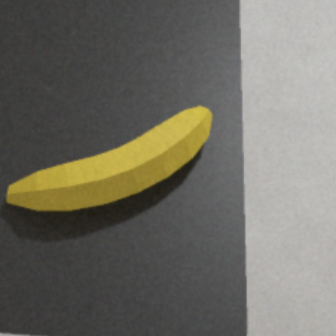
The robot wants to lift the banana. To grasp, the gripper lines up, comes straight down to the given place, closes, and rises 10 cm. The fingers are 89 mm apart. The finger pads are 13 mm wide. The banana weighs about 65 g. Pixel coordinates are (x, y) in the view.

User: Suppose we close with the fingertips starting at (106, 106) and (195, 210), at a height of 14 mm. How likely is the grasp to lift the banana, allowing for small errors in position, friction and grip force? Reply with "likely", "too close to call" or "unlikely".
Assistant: too close to call
